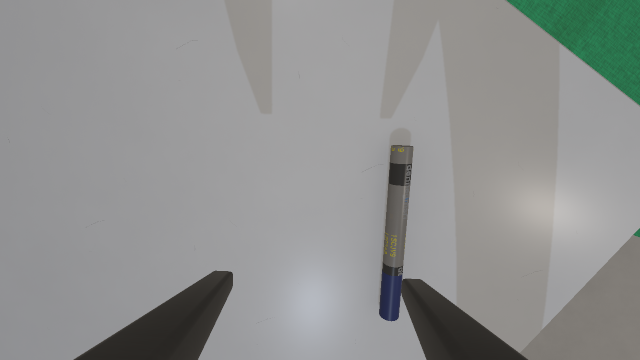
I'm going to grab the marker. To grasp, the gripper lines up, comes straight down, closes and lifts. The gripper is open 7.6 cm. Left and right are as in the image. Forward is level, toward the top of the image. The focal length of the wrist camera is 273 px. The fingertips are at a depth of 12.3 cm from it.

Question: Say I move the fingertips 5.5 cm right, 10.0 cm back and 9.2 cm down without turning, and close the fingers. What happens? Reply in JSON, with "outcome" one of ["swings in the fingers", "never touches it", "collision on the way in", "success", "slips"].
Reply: {"outcome": "never touches it"}

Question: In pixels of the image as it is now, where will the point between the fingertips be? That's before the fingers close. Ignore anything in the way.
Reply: (384, 327)

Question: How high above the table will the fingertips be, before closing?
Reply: 0.6 cm
